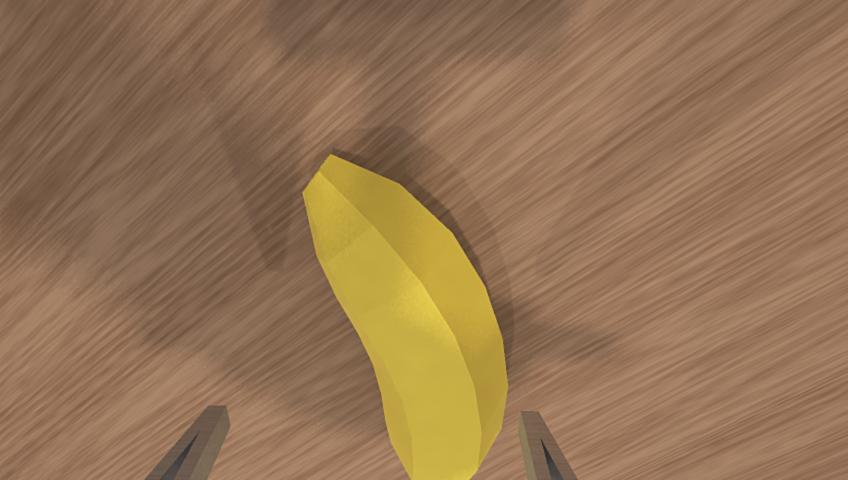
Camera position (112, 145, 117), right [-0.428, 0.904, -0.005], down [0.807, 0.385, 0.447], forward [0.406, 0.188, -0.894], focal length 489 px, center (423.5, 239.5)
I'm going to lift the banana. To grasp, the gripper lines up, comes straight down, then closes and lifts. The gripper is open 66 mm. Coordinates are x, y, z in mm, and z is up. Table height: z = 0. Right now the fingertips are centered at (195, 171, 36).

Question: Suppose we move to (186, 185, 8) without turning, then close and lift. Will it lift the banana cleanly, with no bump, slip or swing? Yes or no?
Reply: Yes
